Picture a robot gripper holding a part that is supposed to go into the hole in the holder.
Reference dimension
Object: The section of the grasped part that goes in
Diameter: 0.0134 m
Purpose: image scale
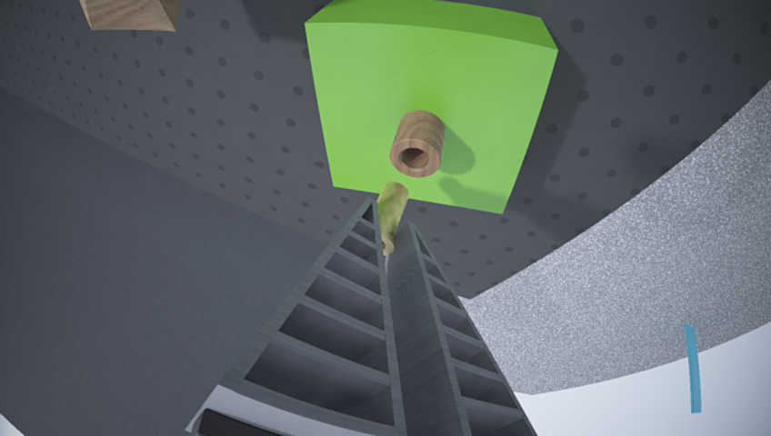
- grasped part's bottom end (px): (396, 191)
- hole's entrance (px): (414, 159)
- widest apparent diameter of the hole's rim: 29 px
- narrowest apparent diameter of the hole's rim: 21 px
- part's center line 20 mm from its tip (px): (383, 221)
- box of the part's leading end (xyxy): [383, 181, 409, 200]
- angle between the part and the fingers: 25.6°
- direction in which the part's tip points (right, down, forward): [0.32, -0.75, 0.58]
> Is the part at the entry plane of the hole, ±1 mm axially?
no
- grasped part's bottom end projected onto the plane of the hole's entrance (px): (399, 178)
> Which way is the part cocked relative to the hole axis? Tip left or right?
right
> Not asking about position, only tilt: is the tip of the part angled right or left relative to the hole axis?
right
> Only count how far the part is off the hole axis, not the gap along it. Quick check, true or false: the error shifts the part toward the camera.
False
